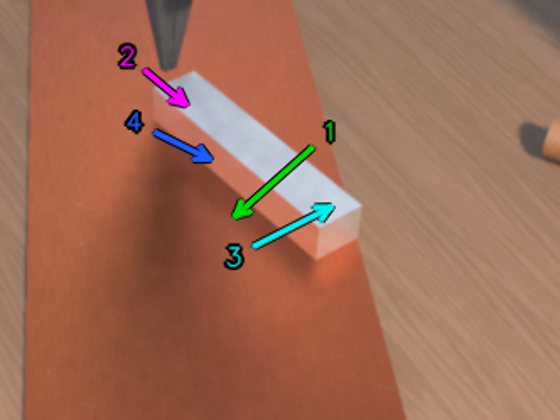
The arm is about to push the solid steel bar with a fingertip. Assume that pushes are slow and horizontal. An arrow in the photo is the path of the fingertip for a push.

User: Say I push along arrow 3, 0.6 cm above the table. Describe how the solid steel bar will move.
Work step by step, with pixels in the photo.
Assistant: The push goes from (254, 246) to (330, 207).
In the photo, it goes mostly right.
The center of mass is at (251, 159). Projected to the push's height, it's at (250, 168).
The push's line passes below the center of mass.
Pushing right, below the center of mass, turns it counterclockwise.
Answer: It slides, and turns counterclockwise by about 25° (seen from above).
